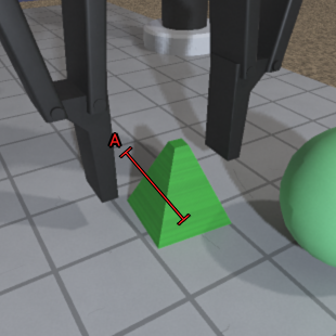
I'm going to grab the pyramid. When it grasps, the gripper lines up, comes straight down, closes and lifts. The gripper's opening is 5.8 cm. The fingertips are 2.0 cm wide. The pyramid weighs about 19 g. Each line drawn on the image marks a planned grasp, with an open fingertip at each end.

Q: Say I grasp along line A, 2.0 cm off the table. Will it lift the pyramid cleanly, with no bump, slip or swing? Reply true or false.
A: true
